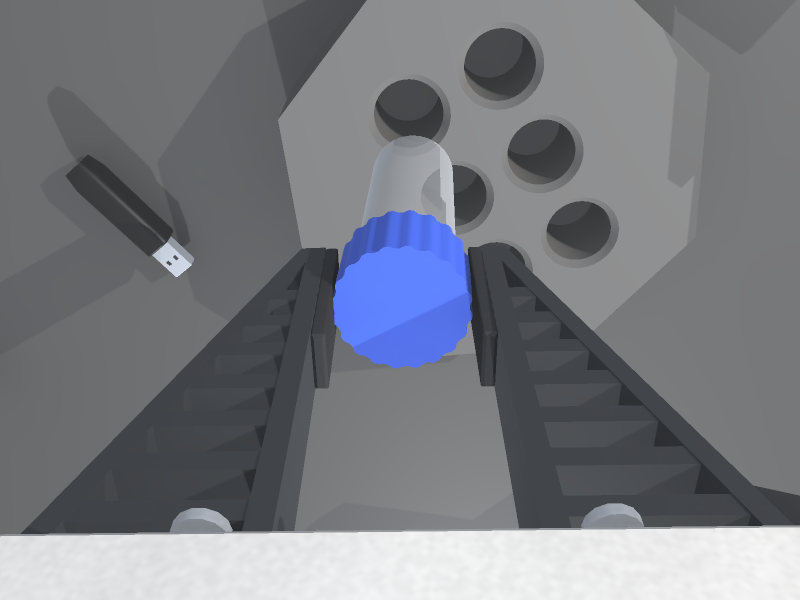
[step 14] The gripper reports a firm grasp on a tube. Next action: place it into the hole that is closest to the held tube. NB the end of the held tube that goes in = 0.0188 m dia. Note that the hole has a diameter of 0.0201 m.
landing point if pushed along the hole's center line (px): (410, 116)
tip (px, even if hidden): (413, 172)
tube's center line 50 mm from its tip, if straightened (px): (417, 271)

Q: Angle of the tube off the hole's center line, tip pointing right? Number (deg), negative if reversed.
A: +2.6

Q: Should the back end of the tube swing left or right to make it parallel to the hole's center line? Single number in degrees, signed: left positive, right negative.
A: -2.6
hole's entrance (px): (408, 116)
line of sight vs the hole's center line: 16.7 deg
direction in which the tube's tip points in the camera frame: [0.04, -0.49, 0.87]
